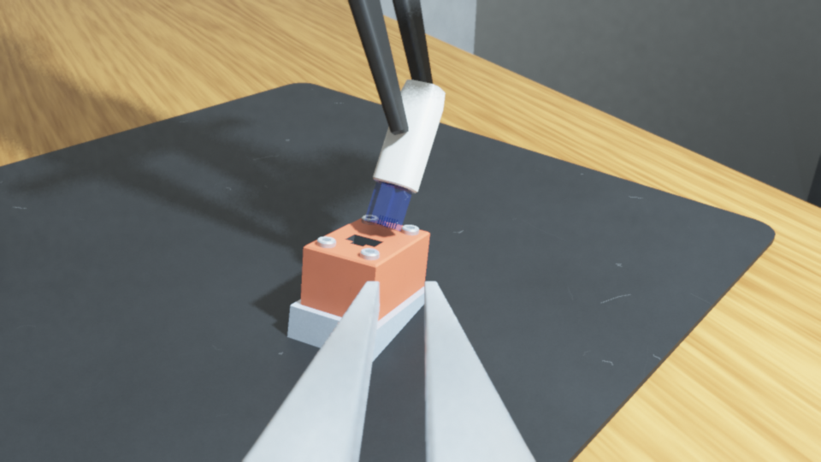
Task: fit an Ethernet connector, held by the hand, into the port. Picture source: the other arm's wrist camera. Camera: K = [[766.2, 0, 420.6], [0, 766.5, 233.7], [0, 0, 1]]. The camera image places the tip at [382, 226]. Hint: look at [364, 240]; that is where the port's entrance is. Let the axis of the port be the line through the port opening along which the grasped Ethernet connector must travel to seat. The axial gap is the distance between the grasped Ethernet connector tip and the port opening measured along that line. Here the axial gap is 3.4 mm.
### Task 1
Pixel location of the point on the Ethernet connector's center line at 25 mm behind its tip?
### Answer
[403, 159]
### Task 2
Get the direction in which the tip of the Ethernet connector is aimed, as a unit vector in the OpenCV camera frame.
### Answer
[-0.29, 0.95, -0.06]
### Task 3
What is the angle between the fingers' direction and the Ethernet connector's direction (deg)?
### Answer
33.4°
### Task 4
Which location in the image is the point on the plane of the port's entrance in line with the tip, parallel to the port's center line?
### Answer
[381, 235]
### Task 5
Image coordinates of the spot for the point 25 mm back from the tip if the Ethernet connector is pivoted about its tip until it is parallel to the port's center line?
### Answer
[387, 158]
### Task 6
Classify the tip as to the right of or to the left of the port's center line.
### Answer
Right
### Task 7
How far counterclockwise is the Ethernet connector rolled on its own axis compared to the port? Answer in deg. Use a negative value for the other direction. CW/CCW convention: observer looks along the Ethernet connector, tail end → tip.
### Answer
-0.4
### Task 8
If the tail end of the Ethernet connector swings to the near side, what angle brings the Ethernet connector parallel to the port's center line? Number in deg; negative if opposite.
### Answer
22.3
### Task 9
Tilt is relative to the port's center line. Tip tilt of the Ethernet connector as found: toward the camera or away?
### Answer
As found, the tip is tilted 22.3° toward the camera.
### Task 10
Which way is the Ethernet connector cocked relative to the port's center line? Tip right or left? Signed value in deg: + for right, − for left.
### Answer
-12.7
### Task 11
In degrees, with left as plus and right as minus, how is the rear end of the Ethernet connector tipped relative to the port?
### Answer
-12.7°
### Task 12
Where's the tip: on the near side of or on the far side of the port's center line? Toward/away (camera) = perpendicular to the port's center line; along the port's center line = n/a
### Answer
Far side
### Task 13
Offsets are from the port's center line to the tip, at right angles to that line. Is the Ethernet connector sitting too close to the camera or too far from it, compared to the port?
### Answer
Too far
